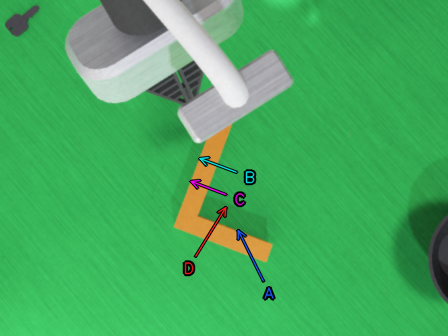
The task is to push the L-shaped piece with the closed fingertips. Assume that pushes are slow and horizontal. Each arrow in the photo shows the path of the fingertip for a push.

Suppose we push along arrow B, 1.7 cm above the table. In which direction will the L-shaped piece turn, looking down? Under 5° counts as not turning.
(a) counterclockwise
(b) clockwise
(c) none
a
